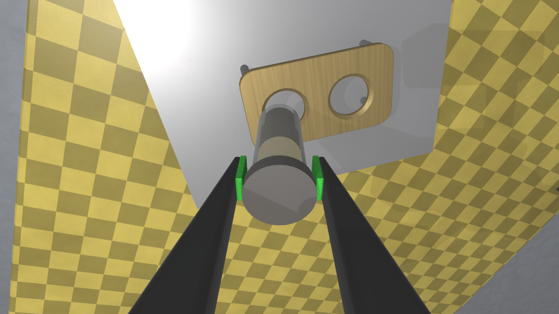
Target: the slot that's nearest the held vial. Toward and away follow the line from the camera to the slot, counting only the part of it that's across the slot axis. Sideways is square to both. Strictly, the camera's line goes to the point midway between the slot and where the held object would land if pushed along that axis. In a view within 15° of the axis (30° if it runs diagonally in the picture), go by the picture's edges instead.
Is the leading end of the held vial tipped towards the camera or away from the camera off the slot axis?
away
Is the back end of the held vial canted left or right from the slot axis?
left
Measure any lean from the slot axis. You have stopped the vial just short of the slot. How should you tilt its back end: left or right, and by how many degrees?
Right, 9°
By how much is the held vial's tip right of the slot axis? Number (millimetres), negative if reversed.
-5.6
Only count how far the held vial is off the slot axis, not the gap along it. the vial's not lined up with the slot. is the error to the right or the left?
to the left
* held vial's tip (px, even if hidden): (279, 122)
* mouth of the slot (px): (285, 112)
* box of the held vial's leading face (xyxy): [261, 105, 297, 139]
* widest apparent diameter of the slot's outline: 42 px
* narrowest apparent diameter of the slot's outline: 38 px
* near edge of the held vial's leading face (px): (271, 106)
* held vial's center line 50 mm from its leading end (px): (279, 175)
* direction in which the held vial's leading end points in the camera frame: [0.00, -0.50, 0.87]
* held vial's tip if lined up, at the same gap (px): (290, 120)
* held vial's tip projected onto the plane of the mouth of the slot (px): (275, 113)
